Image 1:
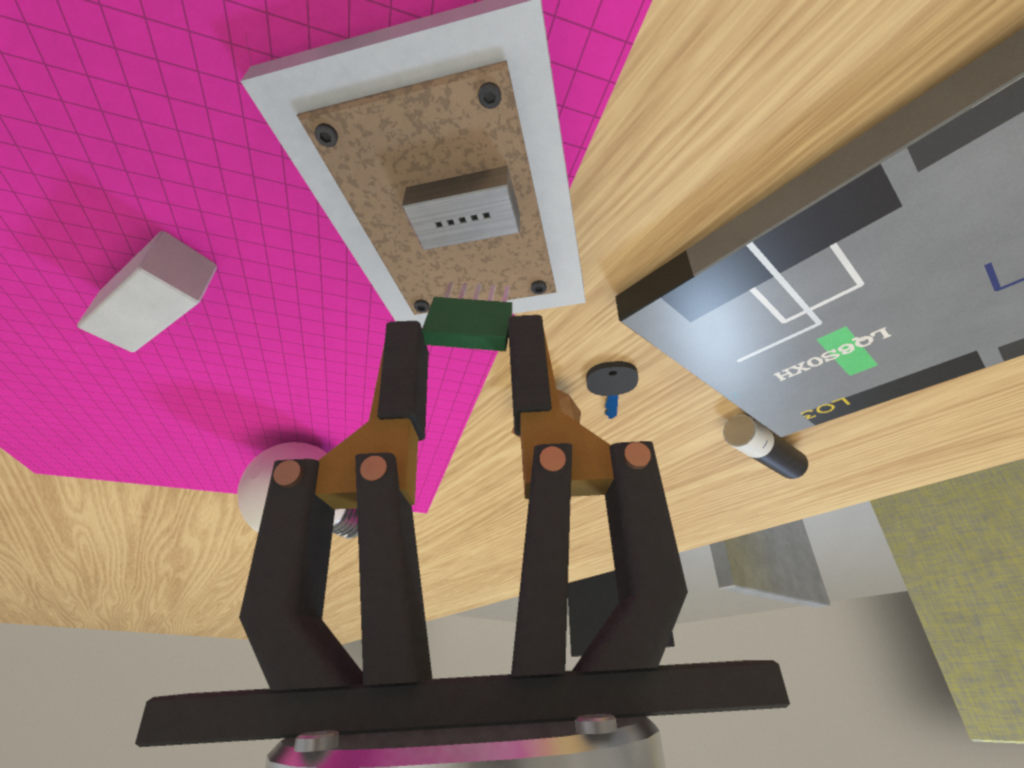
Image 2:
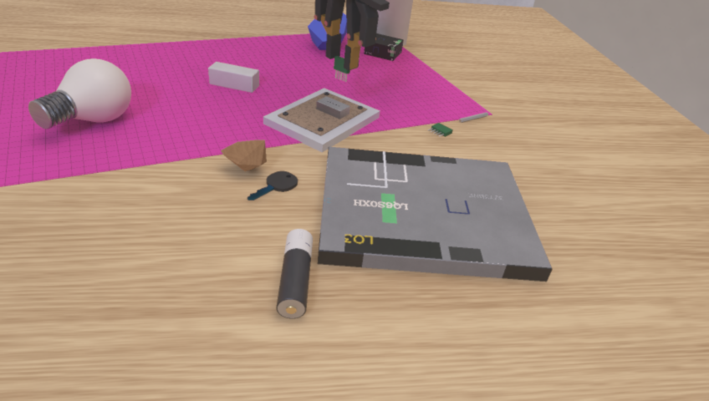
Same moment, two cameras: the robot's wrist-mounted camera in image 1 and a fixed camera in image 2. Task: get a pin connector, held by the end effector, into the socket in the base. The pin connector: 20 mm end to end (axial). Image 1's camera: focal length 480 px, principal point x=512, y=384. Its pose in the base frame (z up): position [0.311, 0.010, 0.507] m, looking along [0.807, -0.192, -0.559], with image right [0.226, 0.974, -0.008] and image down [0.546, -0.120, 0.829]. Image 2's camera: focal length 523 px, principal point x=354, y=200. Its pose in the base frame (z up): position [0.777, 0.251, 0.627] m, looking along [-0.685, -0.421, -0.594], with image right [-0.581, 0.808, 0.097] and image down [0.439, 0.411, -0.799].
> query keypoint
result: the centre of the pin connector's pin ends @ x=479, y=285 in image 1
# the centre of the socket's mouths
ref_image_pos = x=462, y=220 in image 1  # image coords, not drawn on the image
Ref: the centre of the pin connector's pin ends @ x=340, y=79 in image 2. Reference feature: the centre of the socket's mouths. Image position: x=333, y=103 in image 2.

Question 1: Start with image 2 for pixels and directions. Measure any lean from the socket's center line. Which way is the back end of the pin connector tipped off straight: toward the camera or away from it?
The back end is tipped away from the camera.
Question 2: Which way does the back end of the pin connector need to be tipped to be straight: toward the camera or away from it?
The back end needs to be tipped toward the camera.
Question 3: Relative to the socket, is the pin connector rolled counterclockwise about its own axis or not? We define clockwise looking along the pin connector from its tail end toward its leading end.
no
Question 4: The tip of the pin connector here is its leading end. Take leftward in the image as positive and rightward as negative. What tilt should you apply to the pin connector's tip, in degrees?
-1.6°
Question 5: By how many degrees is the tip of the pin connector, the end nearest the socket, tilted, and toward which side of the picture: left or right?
1.6° to the left
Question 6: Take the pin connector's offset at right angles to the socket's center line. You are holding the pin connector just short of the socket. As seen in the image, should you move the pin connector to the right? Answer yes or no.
No
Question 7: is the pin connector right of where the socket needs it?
yes
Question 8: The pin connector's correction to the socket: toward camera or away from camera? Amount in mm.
Away from camera, 3.6 mm.
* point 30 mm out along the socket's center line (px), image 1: x=454, y=298
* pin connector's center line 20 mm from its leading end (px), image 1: x=464, y=340
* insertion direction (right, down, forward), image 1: [0.01, -0.83, 0.56]
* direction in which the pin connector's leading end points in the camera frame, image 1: [0.12, -0.74, 0.66]
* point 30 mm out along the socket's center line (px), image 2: x=335, y=74
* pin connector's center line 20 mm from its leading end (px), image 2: x=343, y=58
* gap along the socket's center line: 27.1 mm
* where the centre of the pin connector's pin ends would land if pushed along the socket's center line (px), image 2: x=338, y=105
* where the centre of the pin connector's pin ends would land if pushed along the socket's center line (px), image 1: x=483, y=216
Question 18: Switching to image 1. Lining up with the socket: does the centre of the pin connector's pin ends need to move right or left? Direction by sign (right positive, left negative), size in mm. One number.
-5.8
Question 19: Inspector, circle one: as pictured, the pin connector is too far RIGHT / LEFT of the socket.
Right
